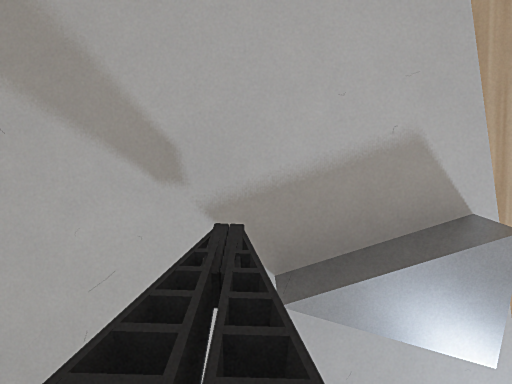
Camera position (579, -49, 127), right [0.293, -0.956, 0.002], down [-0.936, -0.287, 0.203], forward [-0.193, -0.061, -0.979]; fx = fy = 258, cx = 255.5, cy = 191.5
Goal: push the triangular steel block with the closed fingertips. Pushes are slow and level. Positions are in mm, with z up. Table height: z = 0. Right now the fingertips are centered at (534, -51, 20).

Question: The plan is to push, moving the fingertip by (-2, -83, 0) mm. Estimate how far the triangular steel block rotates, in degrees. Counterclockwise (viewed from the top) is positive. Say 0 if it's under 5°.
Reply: 27

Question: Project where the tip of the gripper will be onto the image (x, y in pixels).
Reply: (401, 292)
